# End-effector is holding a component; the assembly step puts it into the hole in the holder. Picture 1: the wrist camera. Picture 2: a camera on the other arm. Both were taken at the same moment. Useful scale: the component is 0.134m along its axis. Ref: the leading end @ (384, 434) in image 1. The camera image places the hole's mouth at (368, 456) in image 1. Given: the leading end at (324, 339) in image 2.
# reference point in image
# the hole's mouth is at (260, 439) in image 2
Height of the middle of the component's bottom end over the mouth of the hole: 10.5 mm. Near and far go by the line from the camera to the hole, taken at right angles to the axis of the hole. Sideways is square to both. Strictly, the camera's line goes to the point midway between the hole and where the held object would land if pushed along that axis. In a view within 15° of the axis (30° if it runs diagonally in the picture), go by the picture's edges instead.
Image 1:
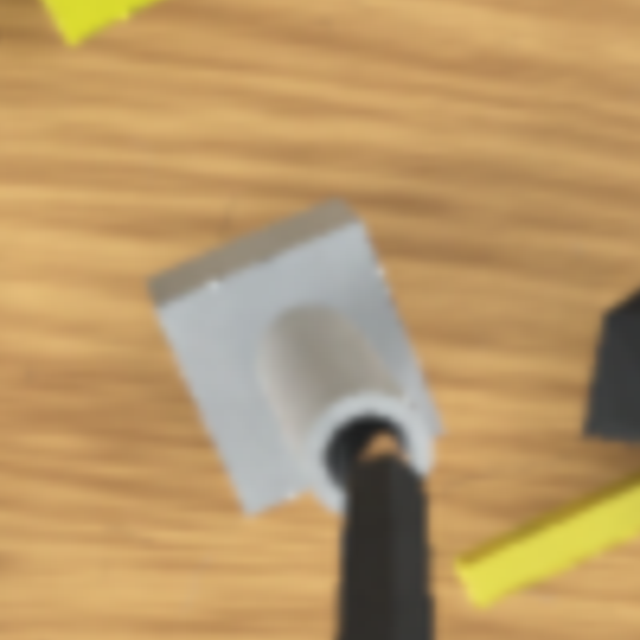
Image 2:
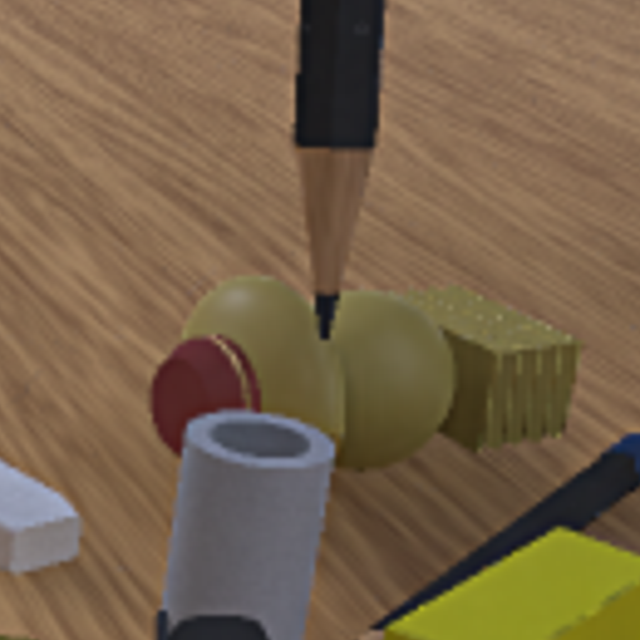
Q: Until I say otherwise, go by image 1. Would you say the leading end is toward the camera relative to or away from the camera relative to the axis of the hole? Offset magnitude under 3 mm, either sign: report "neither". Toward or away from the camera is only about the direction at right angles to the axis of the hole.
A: Toward
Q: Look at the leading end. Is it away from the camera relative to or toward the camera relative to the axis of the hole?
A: Toward
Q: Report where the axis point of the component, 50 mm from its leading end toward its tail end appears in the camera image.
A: (384, 603)
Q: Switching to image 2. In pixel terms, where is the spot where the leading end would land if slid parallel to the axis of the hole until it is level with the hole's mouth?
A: (308, 434)
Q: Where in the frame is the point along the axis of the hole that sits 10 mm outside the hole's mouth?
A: (274, 347)
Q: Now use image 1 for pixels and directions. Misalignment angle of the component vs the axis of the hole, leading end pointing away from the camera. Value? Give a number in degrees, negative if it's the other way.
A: 5
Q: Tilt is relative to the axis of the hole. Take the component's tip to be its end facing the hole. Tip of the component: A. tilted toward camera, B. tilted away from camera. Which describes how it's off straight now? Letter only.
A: B
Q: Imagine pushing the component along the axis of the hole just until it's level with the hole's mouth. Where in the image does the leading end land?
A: (367, 408)
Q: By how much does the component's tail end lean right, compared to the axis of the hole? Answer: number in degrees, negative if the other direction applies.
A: -9
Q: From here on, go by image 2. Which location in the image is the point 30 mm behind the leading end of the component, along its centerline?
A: (341, 39)
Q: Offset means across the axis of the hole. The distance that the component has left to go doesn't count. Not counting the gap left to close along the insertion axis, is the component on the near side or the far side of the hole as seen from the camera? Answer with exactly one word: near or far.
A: far
